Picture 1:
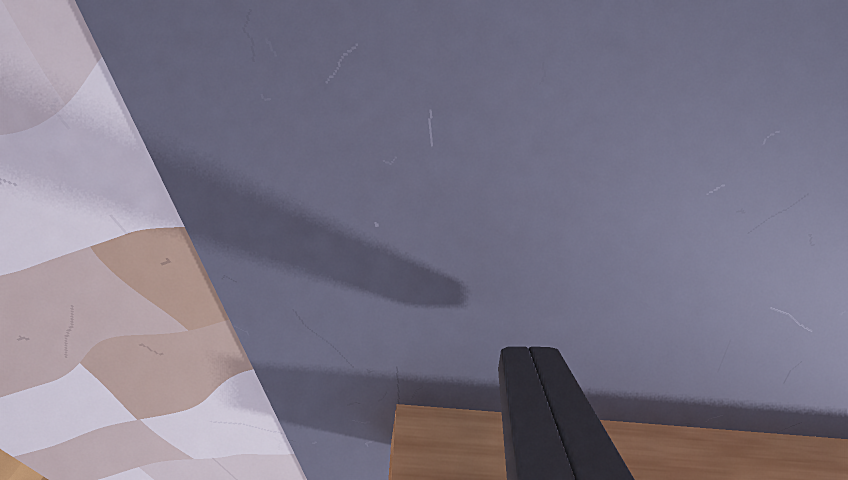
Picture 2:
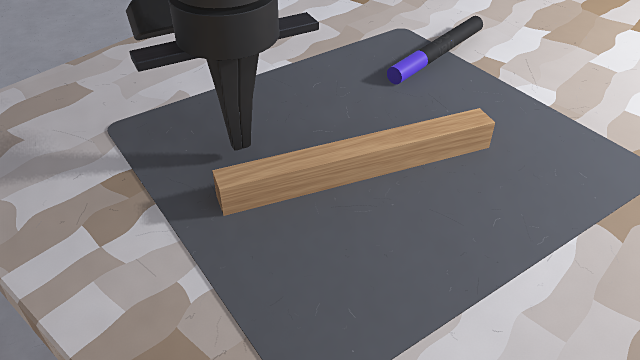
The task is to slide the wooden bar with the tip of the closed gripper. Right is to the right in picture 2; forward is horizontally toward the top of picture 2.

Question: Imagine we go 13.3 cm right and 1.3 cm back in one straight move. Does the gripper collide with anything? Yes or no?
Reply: Yes
